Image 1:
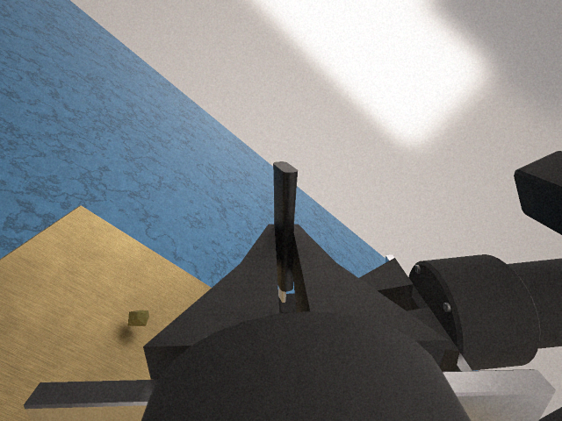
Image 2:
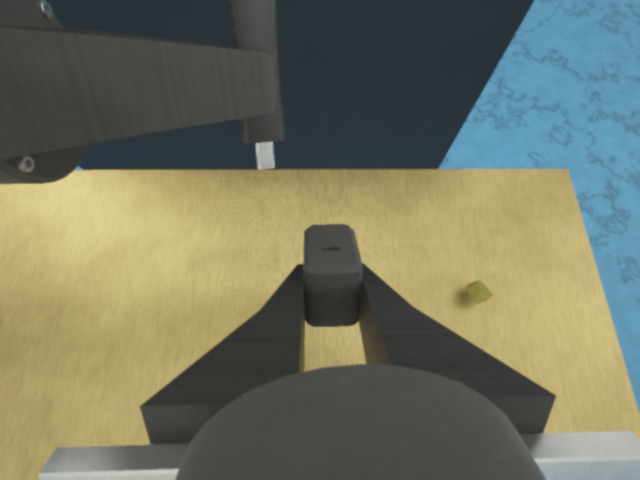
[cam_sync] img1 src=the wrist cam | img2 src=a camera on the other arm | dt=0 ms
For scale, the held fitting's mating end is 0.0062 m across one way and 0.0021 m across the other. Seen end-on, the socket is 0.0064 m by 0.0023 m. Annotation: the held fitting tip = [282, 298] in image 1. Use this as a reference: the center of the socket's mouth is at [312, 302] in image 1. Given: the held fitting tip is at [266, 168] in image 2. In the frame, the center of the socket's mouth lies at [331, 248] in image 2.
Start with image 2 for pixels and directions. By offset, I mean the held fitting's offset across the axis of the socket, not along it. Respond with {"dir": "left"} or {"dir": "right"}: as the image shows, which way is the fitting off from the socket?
{"dir": "left"}
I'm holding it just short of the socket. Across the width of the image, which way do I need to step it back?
To the right.
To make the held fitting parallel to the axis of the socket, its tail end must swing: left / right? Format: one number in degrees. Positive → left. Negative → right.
0
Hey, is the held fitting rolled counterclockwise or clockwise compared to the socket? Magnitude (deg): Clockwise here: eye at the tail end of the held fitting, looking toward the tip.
18 degrees counterclockwise
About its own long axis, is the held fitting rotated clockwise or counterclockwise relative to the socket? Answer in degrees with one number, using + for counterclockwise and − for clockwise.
18
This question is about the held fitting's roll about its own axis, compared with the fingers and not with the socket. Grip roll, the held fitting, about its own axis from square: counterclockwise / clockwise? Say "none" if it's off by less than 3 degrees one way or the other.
counterclockwise
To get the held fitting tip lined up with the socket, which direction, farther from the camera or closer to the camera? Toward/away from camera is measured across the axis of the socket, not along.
closer
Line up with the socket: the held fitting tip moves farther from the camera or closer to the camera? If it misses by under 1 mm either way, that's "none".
closer
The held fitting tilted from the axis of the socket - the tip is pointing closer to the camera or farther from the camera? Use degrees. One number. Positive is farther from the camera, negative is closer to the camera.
0
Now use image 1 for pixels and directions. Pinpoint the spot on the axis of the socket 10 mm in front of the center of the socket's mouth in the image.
[313, 288]
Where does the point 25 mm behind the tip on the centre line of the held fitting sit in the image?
[283, 253]
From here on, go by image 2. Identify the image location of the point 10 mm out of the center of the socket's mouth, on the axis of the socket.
[331, 222]
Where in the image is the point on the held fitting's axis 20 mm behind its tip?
[261, 110]
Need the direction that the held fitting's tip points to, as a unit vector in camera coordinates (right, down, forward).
[0.00, 0.87, 0.49]
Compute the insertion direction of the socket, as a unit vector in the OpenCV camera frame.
[0.00, 0.87, 0.49]
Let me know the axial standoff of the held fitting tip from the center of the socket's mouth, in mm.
23.1
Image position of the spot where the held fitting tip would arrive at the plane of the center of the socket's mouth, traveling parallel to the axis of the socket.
[270, 224]
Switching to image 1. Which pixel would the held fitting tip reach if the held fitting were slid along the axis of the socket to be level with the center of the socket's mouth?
[281, 334]
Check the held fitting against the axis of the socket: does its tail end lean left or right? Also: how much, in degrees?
0 degrees
